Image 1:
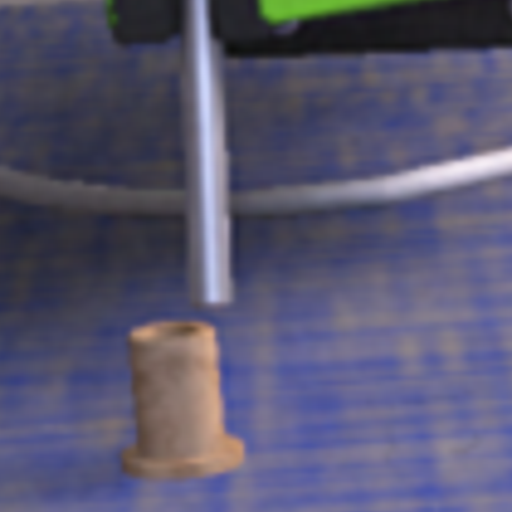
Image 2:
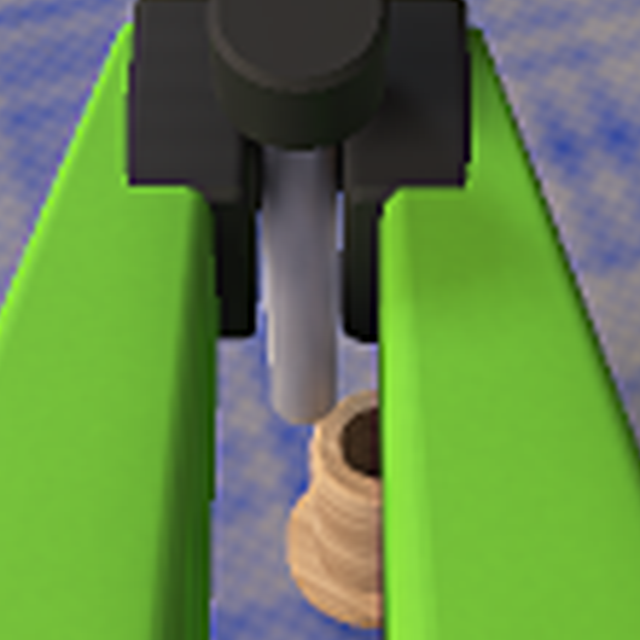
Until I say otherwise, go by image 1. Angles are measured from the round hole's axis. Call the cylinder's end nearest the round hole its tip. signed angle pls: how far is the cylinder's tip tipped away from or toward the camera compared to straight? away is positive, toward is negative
-11.4°

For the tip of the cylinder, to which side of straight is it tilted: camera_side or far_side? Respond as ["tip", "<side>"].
["tip", "camera_side"]

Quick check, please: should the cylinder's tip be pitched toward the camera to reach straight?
No

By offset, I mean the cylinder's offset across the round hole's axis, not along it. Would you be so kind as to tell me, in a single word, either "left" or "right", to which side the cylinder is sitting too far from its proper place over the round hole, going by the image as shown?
right

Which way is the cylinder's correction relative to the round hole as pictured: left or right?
Left

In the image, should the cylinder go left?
Yes

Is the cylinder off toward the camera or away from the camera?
toward the camera

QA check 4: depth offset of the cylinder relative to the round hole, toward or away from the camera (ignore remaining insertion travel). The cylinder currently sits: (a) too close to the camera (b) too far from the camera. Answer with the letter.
a

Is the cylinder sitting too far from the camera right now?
No

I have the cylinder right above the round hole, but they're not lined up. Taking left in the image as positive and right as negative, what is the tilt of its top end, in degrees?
-3.1°

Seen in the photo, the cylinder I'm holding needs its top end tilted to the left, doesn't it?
Yes
